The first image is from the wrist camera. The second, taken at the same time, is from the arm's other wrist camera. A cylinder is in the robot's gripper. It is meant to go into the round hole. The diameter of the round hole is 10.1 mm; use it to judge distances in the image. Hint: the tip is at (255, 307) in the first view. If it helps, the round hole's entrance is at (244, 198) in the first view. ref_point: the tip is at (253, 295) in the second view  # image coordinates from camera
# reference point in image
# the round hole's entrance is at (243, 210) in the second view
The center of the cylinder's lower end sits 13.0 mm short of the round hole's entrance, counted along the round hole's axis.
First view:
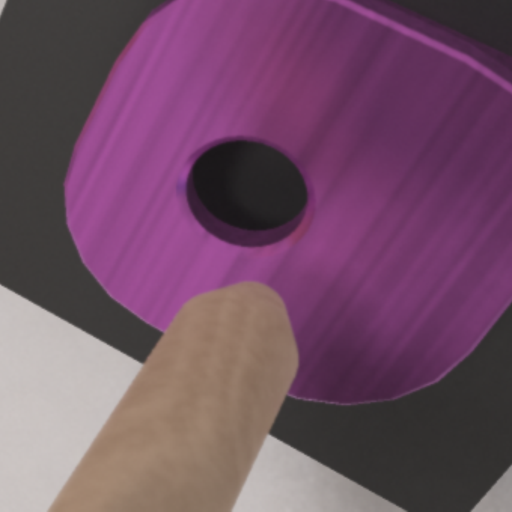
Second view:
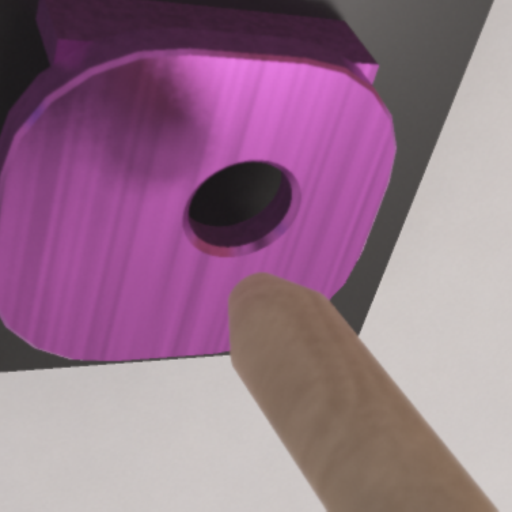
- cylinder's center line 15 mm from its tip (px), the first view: (189, 425)
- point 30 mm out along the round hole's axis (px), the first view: (174, 402)
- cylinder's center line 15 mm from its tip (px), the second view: (343, 419)
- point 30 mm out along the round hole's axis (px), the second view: (367, 465)
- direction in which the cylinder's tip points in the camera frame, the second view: [-0.52, -0.50, 0.69]
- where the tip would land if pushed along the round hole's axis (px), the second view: (209, 198)
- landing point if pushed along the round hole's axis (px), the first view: (276, 230)

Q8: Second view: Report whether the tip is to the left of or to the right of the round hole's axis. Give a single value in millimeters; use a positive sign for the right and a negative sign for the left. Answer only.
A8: -2.3

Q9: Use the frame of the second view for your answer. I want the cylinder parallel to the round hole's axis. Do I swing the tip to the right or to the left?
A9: right

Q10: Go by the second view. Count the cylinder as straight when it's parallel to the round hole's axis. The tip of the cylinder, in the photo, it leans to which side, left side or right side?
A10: left

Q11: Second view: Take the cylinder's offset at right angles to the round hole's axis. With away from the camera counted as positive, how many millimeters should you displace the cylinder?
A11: 3.0 mm

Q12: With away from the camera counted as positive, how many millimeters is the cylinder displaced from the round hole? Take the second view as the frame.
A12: -3.0 mm

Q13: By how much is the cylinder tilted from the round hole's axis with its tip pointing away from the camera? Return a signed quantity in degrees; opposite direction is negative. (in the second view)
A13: 1
